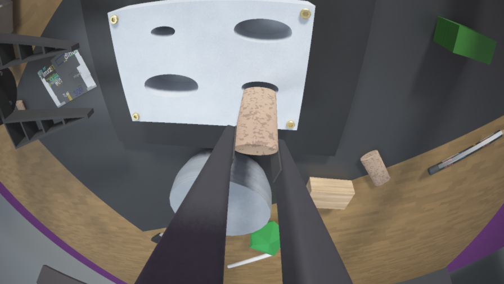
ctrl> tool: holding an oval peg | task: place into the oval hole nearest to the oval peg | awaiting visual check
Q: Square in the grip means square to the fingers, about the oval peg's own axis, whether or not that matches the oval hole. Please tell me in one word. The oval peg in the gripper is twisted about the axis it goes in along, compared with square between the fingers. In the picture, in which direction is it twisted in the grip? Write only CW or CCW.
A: CCW

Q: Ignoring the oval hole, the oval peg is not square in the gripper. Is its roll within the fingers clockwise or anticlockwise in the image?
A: Anticlockwise

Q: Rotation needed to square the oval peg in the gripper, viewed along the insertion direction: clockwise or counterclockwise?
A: Clockwise

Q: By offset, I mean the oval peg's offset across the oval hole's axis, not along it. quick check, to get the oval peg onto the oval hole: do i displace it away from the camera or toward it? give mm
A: toward the camera, 1.4 mm

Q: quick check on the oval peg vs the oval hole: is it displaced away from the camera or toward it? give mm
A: away from the camera, 1.4 mm

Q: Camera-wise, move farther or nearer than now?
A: Nearer
